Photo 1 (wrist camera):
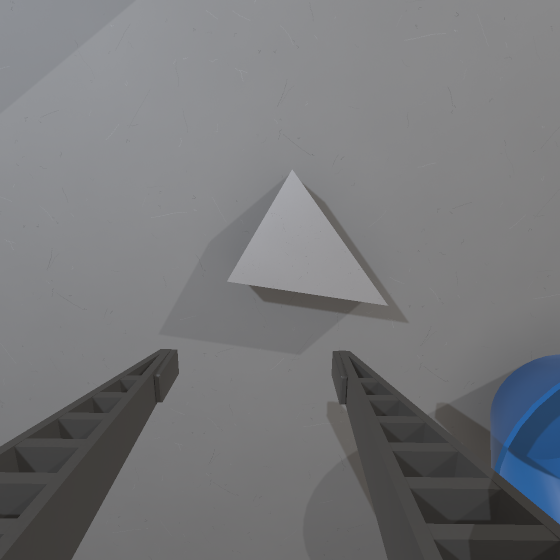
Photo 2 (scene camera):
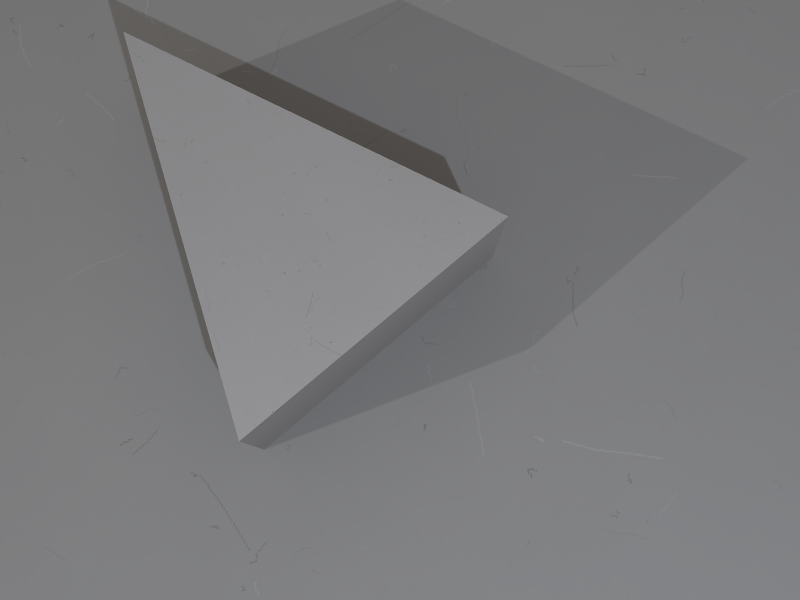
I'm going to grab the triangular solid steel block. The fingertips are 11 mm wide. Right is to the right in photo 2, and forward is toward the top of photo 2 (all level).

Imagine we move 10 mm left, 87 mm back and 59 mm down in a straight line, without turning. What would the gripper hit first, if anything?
Nothing
